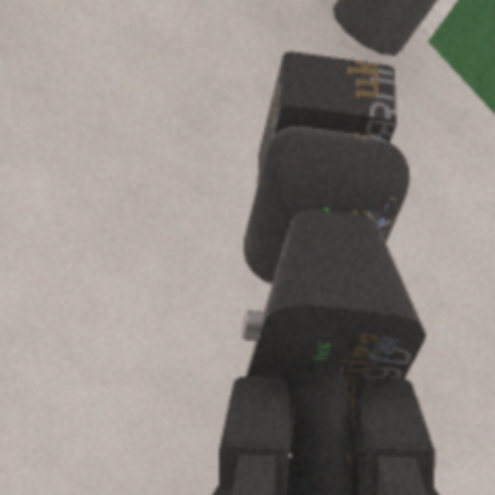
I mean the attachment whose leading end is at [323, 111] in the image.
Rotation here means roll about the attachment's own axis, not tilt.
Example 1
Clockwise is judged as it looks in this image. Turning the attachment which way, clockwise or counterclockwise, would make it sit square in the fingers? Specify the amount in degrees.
Counterclockwise, 10°

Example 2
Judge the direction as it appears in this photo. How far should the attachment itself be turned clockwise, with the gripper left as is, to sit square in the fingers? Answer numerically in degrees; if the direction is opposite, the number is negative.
-10

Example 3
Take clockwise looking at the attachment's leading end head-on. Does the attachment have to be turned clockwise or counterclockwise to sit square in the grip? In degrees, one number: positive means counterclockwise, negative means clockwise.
-10

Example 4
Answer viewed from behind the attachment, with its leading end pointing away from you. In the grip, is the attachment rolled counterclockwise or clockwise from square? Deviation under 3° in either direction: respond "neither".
Clockwise
